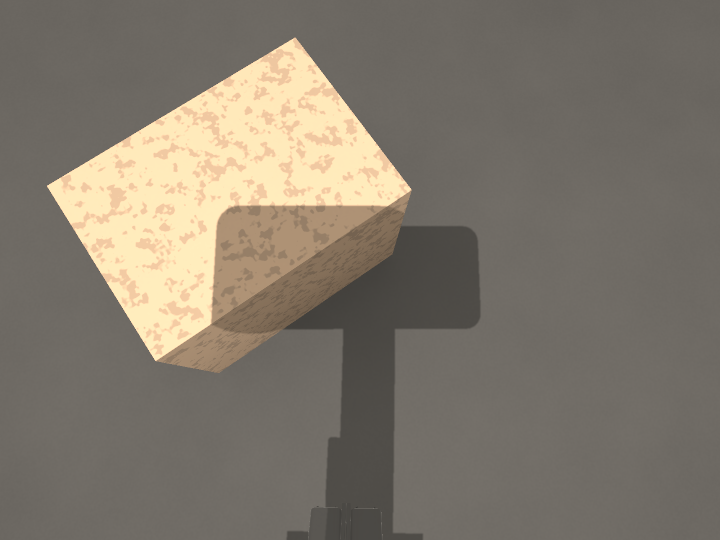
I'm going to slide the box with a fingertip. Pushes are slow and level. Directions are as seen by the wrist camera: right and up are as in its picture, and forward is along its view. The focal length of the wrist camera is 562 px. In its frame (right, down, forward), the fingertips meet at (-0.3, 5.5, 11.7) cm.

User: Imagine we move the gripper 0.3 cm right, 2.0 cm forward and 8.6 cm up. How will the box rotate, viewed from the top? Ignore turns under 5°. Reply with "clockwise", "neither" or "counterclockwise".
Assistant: counterclockwise

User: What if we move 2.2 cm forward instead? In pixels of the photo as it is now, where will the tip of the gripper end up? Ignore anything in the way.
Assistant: (347, 491)

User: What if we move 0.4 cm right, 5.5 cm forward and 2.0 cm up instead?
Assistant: (363, 382)

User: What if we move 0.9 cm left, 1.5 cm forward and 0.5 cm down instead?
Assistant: (310, 523)
